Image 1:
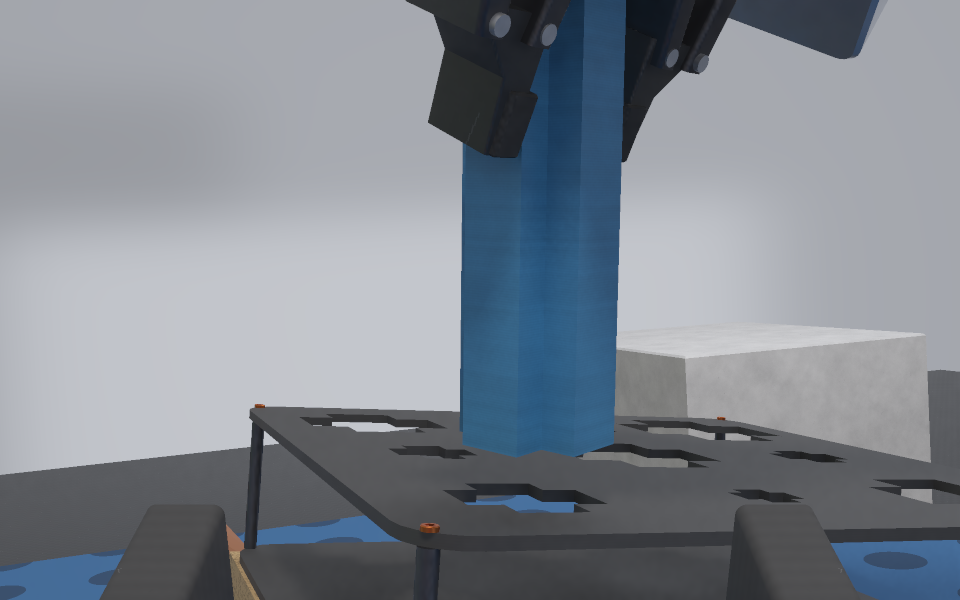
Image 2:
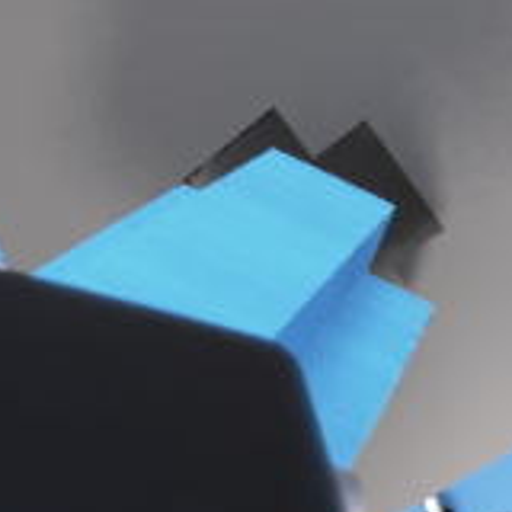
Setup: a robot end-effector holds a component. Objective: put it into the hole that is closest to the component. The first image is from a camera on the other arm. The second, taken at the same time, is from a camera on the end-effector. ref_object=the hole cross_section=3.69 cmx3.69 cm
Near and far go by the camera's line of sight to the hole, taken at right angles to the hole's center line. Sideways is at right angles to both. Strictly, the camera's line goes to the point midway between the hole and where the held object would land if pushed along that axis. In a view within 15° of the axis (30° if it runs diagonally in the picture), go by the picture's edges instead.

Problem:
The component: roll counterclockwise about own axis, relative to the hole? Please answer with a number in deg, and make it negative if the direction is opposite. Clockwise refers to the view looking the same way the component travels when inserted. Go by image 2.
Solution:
+29

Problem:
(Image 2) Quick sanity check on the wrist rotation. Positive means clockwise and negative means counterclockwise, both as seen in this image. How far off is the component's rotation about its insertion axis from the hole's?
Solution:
-29°

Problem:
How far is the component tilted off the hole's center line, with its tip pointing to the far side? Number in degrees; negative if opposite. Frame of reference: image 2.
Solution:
-5

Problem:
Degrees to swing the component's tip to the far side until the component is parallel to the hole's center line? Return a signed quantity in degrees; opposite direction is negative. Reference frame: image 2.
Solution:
+5

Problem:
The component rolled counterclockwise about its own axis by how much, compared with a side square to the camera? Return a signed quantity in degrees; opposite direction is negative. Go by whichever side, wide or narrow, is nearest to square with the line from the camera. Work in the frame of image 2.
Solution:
+20

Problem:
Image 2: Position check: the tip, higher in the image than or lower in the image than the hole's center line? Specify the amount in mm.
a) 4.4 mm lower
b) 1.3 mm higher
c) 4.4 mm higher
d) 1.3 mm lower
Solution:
a

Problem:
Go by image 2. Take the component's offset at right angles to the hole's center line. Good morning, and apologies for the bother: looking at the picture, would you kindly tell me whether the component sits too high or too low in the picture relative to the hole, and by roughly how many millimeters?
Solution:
Too low, by 4.4 mm

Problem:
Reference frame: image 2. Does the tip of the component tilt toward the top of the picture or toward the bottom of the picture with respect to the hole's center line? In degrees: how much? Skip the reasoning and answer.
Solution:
6 deg up

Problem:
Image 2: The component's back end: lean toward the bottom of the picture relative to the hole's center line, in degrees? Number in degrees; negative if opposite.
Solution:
+6
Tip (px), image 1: (535, 437)
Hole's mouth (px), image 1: (524, 496)
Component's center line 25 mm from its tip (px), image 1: (537, 336)
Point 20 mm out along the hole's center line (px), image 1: (529, 416)
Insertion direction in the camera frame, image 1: [-0.07, 1.00, -0.01]
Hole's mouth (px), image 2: (302, 249)
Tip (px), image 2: (284, 297)
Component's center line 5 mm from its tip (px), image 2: (271, 310)
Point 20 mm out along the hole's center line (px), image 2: (253, 274)
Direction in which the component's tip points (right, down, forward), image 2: [0.38, -0.49, 0.79]
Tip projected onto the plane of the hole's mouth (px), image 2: (319, 275)
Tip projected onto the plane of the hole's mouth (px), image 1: (530, 500)
